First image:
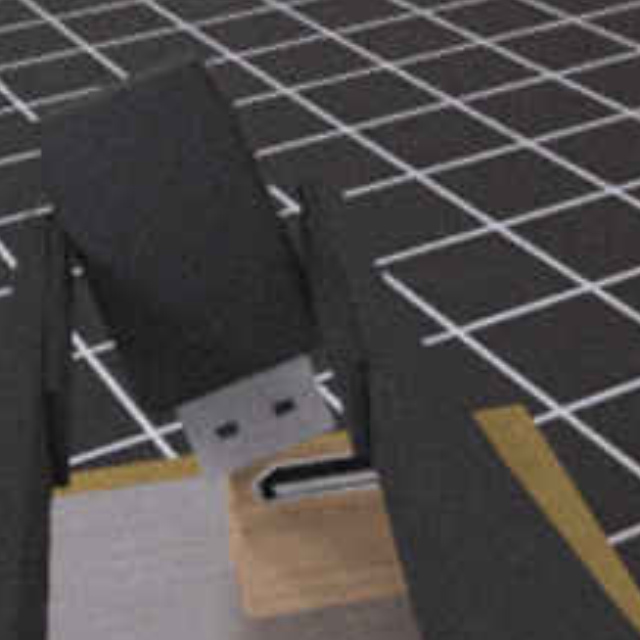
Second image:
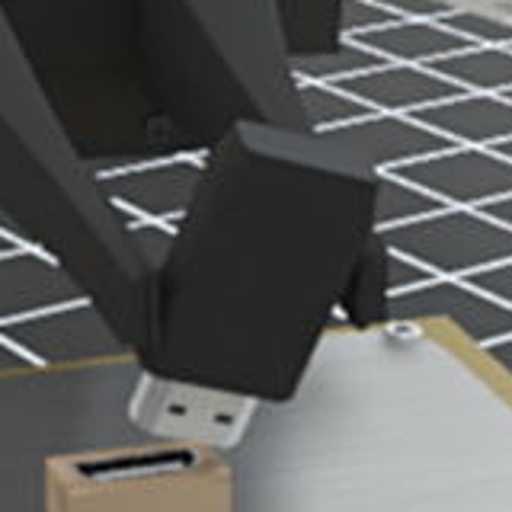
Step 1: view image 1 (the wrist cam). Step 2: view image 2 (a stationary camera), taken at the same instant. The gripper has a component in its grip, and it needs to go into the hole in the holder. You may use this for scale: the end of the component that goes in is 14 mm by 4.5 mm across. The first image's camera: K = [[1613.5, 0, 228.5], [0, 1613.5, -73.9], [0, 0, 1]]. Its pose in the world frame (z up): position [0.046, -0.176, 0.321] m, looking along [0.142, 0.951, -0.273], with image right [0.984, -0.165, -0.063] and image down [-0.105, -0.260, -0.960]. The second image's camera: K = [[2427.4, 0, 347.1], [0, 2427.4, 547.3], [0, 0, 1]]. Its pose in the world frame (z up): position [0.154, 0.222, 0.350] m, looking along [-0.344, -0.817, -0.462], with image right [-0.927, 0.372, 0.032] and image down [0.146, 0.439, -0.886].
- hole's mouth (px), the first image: [329, 474]
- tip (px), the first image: [270, 448]
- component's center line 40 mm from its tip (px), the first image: [117, 89]
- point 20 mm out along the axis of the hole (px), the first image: [319, 300]
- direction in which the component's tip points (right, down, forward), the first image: [0.38, 0.92, 0.08]
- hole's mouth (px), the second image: [138, 465]
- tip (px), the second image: [184, 431]
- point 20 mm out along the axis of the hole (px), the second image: [136, 313]
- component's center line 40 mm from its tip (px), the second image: [307, 153]
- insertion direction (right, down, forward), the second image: [-0.03, 0.89, 0.46]
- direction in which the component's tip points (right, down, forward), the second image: [-0.39, 0.76, 0.52]
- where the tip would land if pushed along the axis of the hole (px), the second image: [184, 460]
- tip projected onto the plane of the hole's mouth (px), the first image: [272, 481]
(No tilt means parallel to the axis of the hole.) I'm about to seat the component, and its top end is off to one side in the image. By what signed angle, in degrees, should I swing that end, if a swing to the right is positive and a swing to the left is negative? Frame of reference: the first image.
19°
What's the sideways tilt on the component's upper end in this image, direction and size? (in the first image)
Left, 19°
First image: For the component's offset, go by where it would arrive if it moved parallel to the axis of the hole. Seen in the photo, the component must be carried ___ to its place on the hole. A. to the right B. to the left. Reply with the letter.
A
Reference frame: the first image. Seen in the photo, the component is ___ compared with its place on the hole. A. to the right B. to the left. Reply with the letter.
B
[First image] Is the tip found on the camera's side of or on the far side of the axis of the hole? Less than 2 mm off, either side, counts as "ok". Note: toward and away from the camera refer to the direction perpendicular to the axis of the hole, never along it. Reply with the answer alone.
ok
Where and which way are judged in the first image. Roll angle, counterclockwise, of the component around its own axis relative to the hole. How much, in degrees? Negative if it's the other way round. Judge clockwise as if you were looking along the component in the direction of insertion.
-5
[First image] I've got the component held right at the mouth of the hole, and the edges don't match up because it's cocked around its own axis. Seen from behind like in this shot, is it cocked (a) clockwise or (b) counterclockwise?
a
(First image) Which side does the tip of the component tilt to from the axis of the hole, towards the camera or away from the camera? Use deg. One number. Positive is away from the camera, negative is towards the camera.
-11
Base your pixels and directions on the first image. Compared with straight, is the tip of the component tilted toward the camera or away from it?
The tip is tilted 11° toward the camera.
